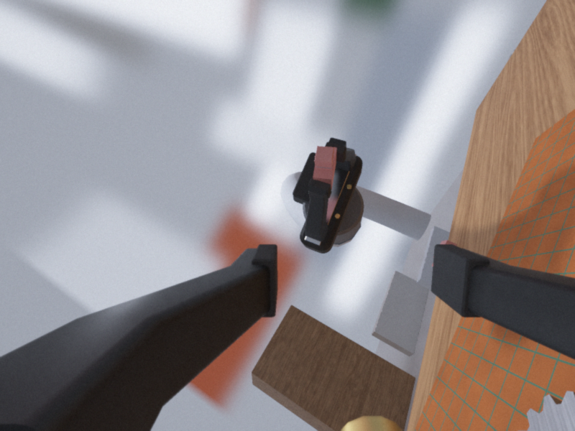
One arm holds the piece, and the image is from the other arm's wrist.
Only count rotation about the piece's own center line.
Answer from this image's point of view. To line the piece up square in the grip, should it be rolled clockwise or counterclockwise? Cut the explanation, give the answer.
clockwise
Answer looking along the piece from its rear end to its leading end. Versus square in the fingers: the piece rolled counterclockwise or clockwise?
clockwise
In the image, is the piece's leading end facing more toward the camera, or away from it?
toward
